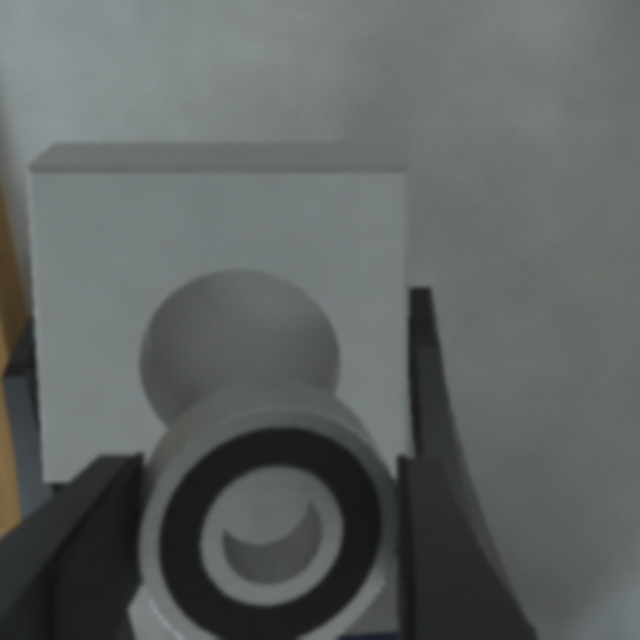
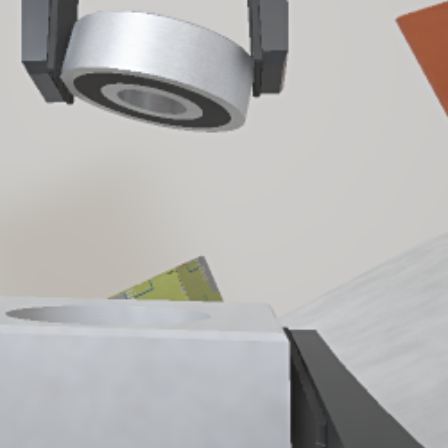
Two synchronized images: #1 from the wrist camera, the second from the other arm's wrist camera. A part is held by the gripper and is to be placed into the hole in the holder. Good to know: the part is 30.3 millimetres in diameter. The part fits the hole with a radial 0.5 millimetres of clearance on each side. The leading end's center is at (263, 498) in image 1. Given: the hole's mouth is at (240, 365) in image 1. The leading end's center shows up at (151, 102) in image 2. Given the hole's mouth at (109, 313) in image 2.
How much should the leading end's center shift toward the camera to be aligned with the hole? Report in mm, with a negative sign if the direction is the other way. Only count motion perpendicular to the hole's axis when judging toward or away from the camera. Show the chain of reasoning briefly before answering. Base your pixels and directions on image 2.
Image 2: leading end at (151, 102), hole at (109, 313)
Image 1: leading end at (263, 498), hole at (240, 365)
Let g be the gap along the axis, d the offset away from image 2's camera, and s the offset to the right in image 2
s ≈ 5.6 mm
In image 2 it looks 32.1 mm out along the axis: 1.0 g + 0.09 d = 32.1
In image 1 it looks 15.0 mm out along the axis: 0.44 g - 0.84 d - 0.31 s = 15.0
Solving: g = 32.4 mm, d = -3.0 mm
=> -3.0

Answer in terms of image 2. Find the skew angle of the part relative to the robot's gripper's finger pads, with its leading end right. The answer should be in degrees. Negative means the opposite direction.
-14

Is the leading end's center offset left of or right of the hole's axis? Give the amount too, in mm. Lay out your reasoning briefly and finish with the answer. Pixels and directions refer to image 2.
Leading end at (151, 102), hole at (109, 313)
Gap along the axis ≈ 32.5 mm
Pushed straight in, it lands at (146, 316)
Its miss has a component of 36.9 px right
Scale that way ≈ 6.61 px/mm
Offset = 36.9 / 6.61 = 5.6 mm
=> right, 5.6 mm

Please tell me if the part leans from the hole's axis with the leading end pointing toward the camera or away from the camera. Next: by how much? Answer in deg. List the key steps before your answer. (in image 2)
Leading end at (151, 102)
10 mm back along its center line: (165, 44)
If it were straight, that would be at (153, 41)
The difference has a component of 1.2 px away from the camera
At about 1.53 px/mm, that's 1.2 / 1.53 = 0.8 mm
Its rear end leans asin(0.8 / 10) = 5° that way, so its leading end points toward the camera
=> toward, 5°

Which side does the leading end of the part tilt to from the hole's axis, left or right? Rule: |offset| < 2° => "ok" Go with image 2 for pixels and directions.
left

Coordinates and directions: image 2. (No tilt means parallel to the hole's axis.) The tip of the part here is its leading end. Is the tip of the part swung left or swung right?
It's swung left.
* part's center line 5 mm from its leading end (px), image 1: (268, 518)
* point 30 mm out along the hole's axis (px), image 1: (217, 472)
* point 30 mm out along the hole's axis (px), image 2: (116, 119)
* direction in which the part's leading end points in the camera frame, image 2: [-0.22, 0.92, -0.32]
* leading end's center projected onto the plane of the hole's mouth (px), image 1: (278, 377)

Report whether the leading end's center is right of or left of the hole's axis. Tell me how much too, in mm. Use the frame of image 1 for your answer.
right, 6.2 mm
